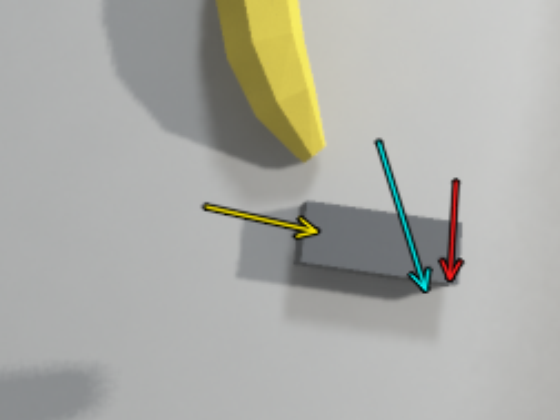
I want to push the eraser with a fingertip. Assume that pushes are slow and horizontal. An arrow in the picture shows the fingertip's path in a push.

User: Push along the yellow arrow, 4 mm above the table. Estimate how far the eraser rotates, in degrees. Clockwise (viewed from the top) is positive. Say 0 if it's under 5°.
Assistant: 0
